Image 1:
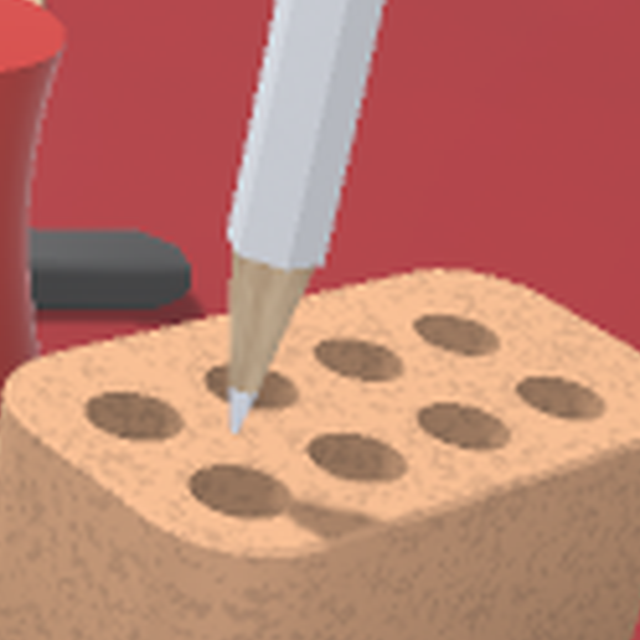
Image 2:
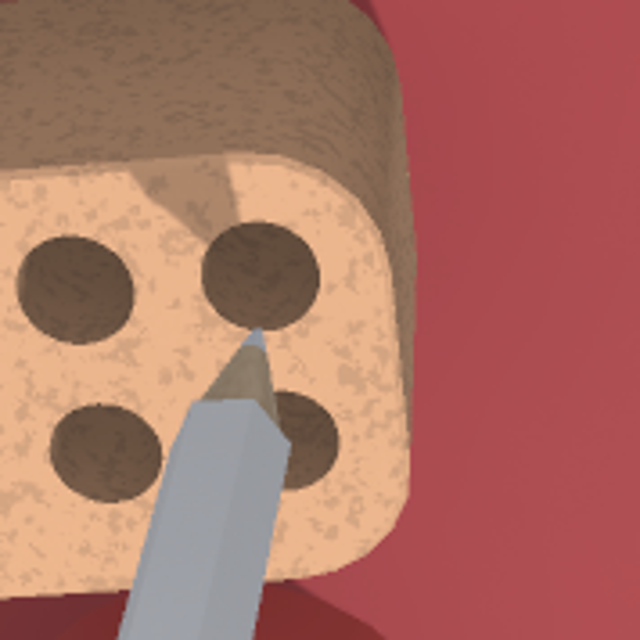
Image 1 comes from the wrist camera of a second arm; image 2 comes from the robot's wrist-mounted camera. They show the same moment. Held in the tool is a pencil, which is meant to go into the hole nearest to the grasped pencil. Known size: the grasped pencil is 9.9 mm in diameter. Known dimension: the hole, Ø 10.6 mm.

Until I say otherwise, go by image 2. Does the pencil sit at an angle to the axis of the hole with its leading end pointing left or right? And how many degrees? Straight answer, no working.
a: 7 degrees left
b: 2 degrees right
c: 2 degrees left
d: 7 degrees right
b

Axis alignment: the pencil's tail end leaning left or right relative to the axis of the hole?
left

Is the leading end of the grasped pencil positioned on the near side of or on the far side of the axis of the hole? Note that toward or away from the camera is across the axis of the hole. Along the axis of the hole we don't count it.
far side

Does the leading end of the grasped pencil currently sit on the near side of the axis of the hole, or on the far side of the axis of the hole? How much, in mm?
far side, 3 mm

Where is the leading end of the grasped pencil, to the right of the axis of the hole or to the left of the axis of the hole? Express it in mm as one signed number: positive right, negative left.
0

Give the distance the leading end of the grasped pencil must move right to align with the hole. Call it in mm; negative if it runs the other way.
0

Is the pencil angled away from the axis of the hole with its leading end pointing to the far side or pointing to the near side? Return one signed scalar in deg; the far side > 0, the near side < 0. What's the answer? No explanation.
-1

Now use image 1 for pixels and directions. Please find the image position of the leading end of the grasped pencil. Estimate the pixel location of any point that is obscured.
(233, 430)

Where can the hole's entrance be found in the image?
(240, 491)

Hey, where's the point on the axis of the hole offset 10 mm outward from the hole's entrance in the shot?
(258, 403)

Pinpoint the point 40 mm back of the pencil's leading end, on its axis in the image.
(319, 48)

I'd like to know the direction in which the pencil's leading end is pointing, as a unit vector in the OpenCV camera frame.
[-0.16, 0.88, 0.45]

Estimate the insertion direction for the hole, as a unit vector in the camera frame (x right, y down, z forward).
[-0.13, 0.87, 0.48]

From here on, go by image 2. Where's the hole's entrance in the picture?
(260, 277)

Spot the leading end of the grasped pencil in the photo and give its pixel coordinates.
(257, 333)

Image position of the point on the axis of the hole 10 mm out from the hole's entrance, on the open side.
(252, 328)

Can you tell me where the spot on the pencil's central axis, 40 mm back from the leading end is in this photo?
(197, 586)

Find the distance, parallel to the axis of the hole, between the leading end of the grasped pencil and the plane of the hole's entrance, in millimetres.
5 mm

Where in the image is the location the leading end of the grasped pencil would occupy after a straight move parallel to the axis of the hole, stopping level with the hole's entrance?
(261, 305)

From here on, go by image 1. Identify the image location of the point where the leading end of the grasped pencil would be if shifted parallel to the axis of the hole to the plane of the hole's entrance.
(224, 478)

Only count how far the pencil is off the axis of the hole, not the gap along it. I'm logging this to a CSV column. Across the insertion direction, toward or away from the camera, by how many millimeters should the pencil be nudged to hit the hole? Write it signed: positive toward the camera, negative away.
2
